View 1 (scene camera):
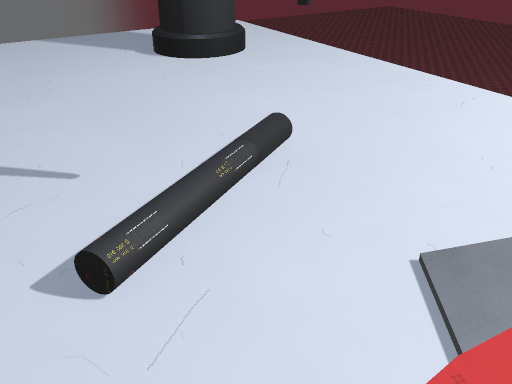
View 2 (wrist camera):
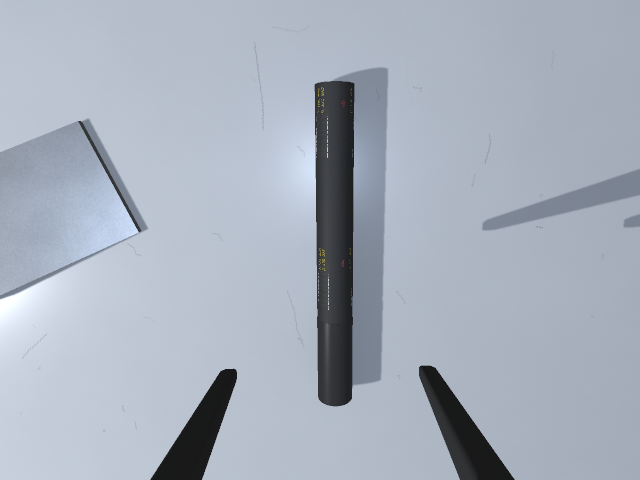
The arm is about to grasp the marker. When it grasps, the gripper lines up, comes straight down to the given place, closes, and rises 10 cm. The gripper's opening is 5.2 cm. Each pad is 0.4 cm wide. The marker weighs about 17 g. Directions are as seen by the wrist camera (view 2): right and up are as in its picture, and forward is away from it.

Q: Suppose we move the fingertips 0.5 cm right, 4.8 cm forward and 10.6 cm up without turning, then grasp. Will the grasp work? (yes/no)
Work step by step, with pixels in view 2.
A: Open fingertips: (272, 70) and (402, 67)
Their height above the table: 0.8 cm
Way in: clear.
Between the pads: nothing. They close 0.3 cm to the side of it.
Answer: no
